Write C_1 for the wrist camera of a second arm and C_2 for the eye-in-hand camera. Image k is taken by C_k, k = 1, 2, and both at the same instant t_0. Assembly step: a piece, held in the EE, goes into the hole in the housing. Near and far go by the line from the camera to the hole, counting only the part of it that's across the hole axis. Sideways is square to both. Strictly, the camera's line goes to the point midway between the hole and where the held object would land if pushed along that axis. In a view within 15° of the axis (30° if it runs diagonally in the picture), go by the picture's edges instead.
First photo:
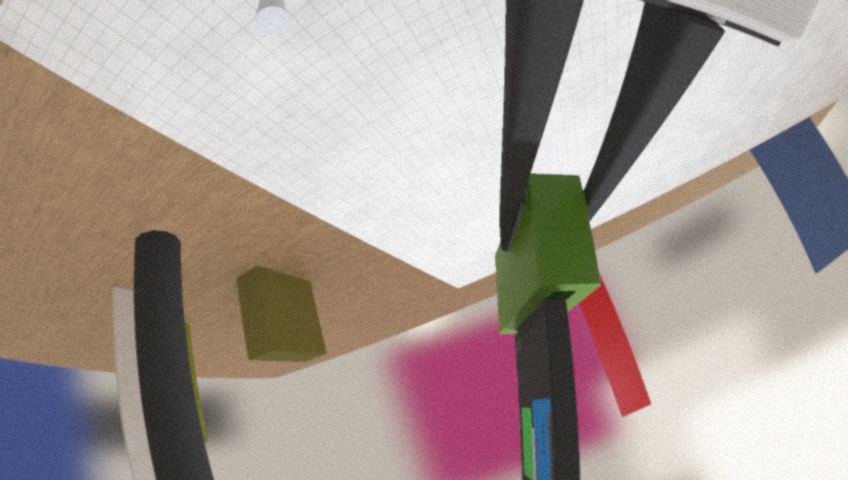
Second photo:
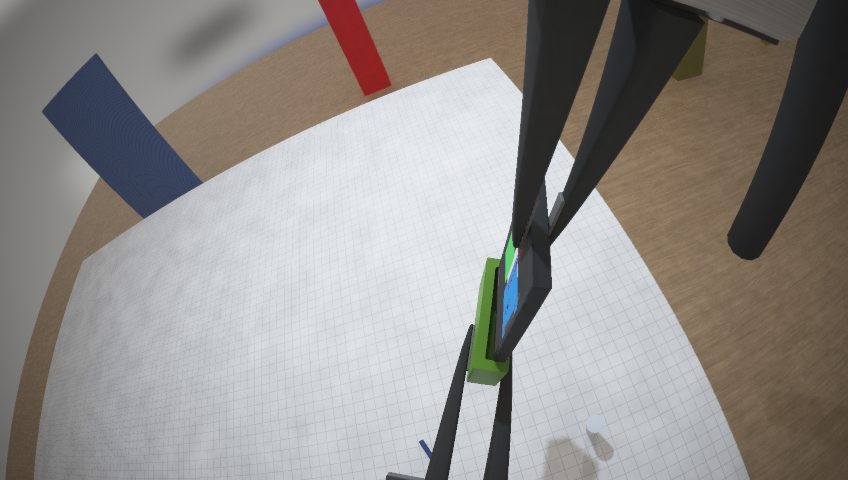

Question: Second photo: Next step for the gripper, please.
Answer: Roll the piece 3° clockwise, as seen from its tail end. Move the piece 3.3 mm left and 0.9 mm away from the camera. Then push it straight in.

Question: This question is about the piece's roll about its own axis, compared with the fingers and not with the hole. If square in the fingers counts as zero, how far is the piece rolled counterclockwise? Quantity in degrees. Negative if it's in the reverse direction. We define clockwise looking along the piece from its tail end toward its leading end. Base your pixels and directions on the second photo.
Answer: -7
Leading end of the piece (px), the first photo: [535, 319]
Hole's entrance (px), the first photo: [540, 314]
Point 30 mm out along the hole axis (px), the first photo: [545, 383]
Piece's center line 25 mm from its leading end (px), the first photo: [540, 377]
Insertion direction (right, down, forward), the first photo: [0.00, -0.91, 0.42]
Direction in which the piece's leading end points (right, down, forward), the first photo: [-0.02, -0.91, 0.42]
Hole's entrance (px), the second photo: [497, 311]
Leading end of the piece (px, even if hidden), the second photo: [502, 313]
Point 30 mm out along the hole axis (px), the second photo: [505, 293]
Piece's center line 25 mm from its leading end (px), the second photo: [508, 298]
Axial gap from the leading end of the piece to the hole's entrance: 2.4 mm
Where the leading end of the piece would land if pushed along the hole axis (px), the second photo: [501, 314]
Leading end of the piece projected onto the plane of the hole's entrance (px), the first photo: [535, 313]
